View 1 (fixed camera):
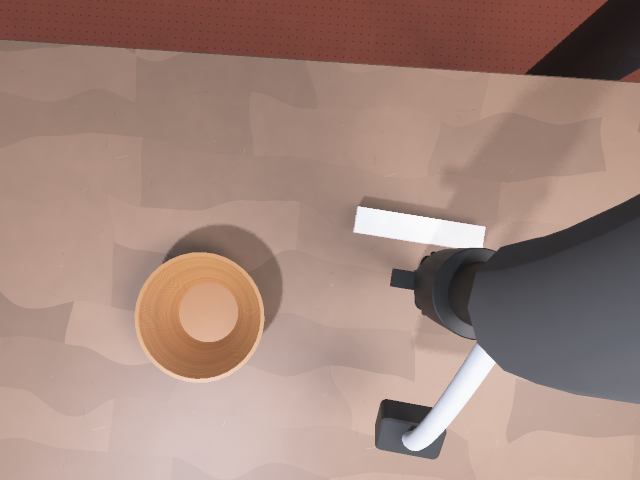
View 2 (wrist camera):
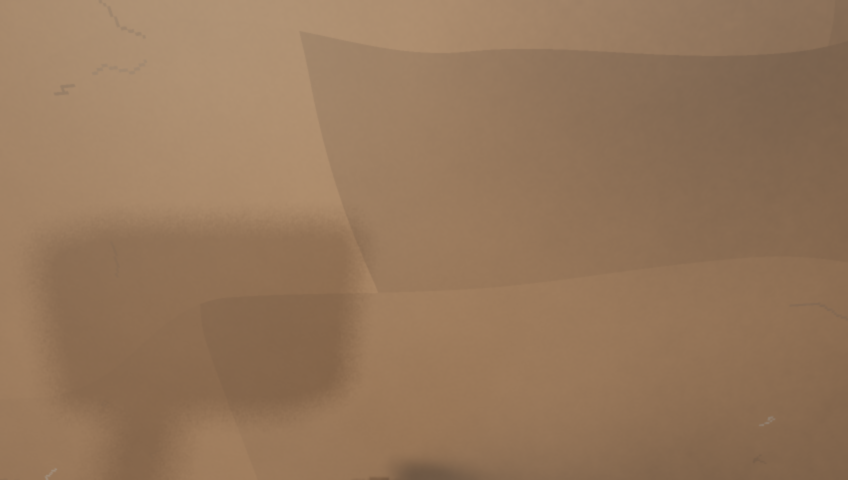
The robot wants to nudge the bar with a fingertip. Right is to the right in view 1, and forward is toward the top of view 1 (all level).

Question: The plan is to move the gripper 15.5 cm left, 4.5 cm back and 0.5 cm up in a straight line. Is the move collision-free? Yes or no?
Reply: No
